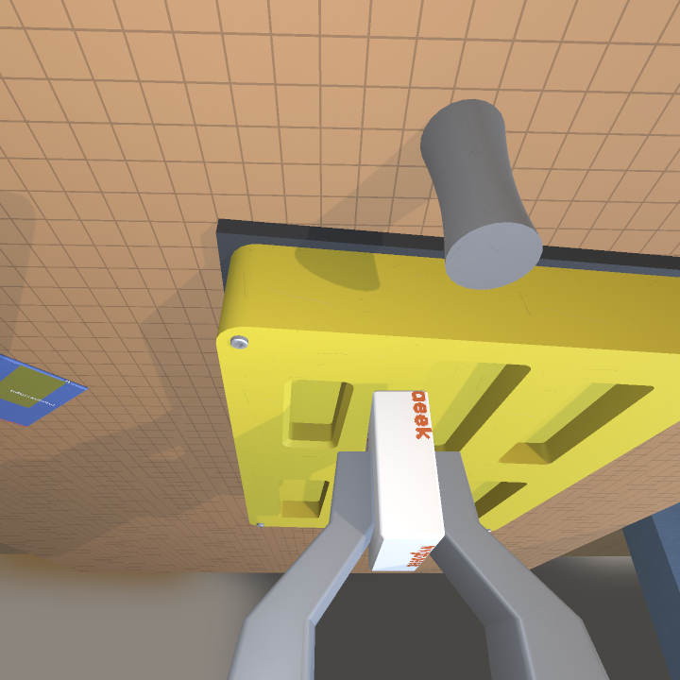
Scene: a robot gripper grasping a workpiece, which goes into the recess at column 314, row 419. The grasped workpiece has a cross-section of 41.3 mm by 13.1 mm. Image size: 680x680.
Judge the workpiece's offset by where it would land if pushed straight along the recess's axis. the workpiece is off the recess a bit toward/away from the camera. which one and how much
toward, 9.3 mm
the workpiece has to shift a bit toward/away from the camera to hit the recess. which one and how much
away, 9.3 mm
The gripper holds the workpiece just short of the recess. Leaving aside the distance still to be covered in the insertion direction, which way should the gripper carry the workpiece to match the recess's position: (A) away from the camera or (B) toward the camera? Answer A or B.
A
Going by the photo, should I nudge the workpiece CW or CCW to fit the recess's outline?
Nudge it 6° CW.
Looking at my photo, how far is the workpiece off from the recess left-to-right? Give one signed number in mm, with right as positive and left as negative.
+22.4 mm
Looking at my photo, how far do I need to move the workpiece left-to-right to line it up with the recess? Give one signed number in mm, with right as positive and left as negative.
-22.4 mm
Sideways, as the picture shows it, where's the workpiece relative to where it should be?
Too far right
